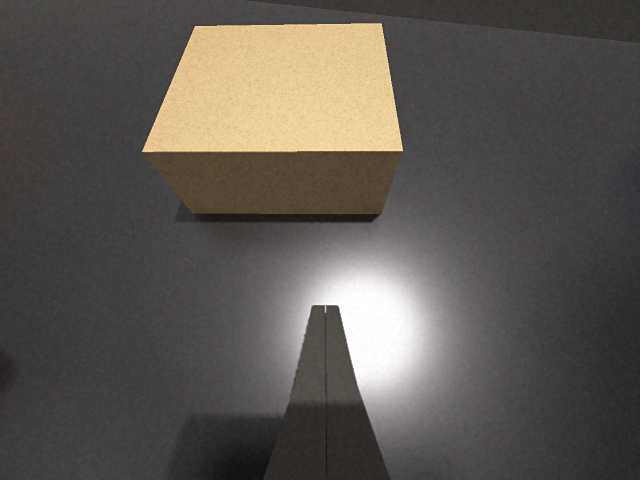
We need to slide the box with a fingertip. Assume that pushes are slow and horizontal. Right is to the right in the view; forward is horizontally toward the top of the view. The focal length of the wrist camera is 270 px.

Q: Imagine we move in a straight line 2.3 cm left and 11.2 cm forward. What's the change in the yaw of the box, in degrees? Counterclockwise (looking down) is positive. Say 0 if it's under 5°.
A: 0
